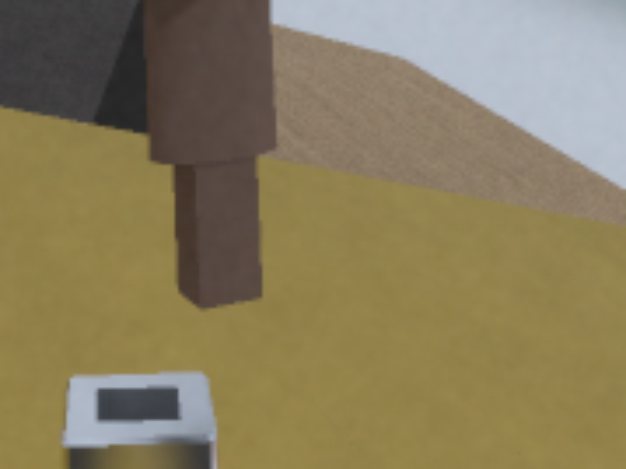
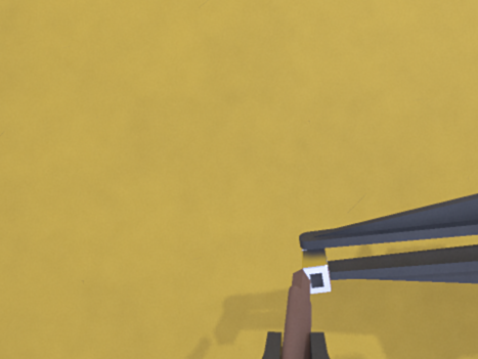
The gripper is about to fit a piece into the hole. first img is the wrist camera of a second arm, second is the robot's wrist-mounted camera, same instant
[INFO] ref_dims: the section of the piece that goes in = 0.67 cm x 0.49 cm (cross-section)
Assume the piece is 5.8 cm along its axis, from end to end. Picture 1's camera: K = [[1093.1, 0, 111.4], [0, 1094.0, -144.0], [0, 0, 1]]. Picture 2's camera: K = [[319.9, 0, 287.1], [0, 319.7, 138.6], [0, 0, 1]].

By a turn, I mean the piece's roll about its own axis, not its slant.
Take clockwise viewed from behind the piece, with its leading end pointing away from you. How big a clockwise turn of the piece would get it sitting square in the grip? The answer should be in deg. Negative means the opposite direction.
31
